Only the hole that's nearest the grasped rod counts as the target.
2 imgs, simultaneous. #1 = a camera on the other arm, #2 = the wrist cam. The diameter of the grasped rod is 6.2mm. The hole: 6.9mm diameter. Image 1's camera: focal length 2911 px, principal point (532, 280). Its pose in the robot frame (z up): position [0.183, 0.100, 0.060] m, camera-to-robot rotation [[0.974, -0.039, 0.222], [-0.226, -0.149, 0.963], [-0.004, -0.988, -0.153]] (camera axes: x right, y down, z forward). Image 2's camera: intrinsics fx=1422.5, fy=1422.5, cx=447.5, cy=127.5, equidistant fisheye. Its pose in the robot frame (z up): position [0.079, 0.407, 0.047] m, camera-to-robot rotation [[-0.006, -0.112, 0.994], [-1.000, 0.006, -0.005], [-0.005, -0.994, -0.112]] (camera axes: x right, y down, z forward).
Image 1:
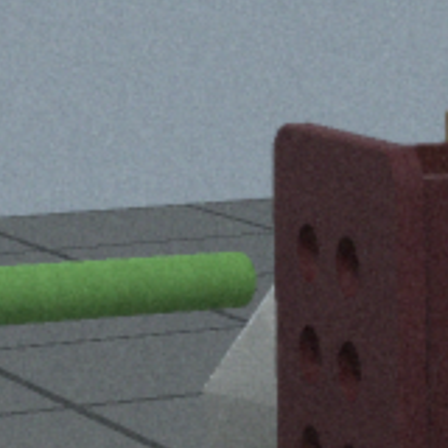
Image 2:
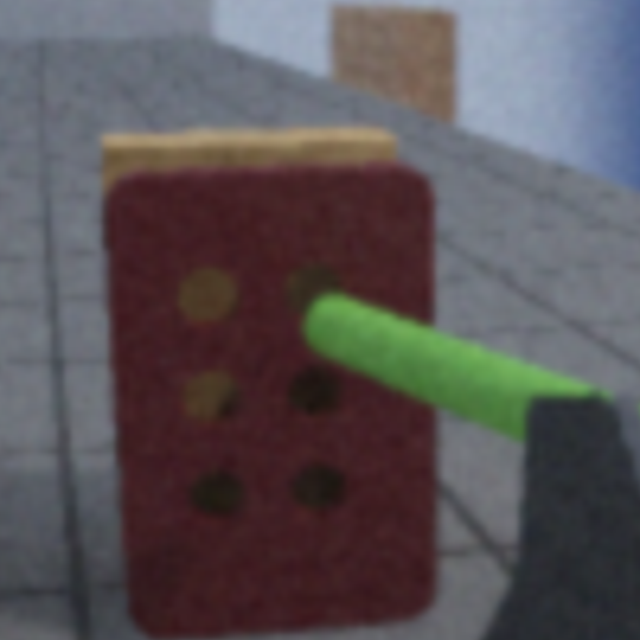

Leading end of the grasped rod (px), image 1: (242, 279)
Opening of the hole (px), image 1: (347, 266)
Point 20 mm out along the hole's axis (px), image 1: (179, 279)
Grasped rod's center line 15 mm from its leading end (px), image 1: (128, 287)
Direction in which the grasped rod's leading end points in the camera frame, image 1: [0.75, -0.06, 0.66]
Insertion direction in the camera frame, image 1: [0.90, -0.07, 0.43]
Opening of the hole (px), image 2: (313, 293)
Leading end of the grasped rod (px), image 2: (331, 325)
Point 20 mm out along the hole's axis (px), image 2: (341, 337)
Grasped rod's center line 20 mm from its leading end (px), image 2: (419, 361)
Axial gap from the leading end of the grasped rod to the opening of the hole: 12.7 mm
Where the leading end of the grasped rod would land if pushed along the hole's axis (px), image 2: (314, 298)
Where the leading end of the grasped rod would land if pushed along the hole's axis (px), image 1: (347, 271)
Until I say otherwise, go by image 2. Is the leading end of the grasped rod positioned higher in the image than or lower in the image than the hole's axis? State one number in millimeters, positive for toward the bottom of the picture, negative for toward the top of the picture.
0.6
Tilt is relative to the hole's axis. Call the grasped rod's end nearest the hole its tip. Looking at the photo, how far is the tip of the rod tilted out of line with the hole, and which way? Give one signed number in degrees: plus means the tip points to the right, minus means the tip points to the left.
-16°
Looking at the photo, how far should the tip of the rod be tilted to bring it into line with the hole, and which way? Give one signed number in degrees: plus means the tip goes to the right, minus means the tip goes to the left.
16°
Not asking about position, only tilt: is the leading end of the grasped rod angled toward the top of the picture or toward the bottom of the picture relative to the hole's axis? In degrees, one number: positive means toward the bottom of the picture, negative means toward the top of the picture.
3
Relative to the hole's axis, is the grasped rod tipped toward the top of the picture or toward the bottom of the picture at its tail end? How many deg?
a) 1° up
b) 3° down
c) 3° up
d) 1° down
c
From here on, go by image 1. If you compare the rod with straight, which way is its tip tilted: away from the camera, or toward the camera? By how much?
Away from the camera, 16 degrees
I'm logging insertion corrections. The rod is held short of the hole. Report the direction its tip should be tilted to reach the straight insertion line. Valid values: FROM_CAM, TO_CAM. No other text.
TO_CAM
